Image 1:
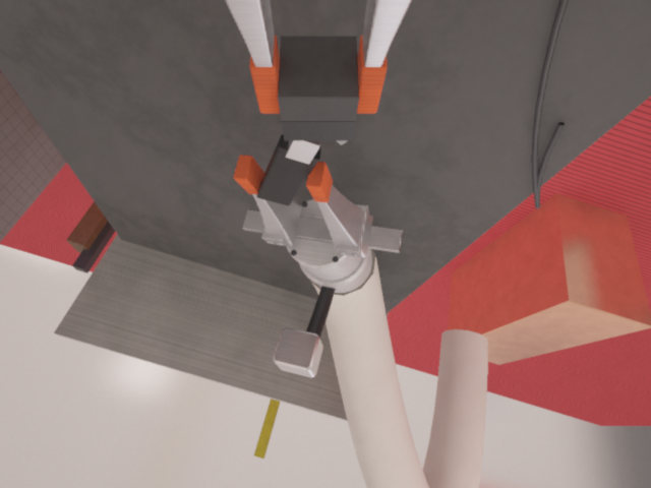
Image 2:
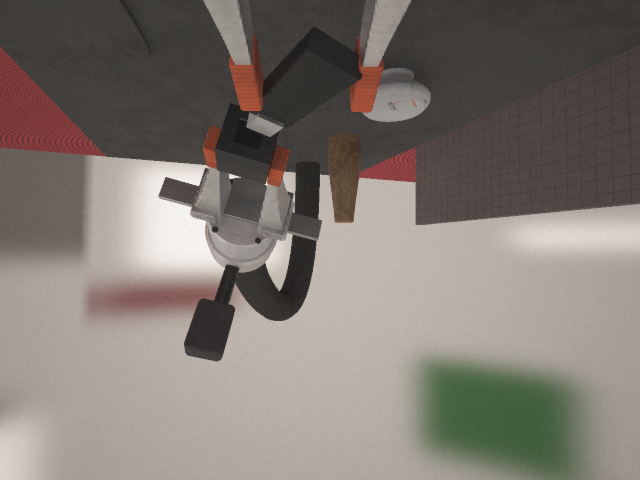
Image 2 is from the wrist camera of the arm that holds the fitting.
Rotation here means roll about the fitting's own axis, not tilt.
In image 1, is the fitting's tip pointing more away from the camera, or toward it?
Toward

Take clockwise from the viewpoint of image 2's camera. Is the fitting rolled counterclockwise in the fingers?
No
